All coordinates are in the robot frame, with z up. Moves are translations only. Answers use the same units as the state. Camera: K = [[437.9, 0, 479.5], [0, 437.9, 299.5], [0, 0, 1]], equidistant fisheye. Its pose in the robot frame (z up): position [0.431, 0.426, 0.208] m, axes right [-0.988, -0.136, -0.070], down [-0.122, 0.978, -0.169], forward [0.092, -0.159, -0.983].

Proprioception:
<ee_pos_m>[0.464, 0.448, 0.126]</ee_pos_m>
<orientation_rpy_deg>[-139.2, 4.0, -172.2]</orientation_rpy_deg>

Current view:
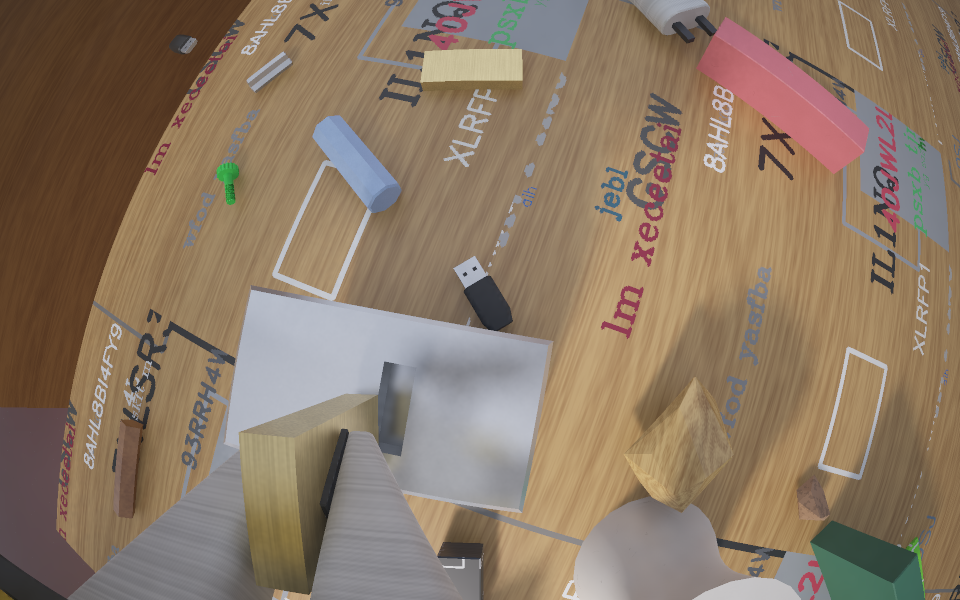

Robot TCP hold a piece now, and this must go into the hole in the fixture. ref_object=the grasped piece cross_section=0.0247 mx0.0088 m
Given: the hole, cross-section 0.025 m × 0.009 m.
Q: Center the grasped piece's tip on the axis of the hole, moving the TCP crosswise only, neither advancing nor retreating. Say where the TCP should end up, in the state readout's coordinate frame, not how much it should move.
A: [0.458, 0.439, 0.125]
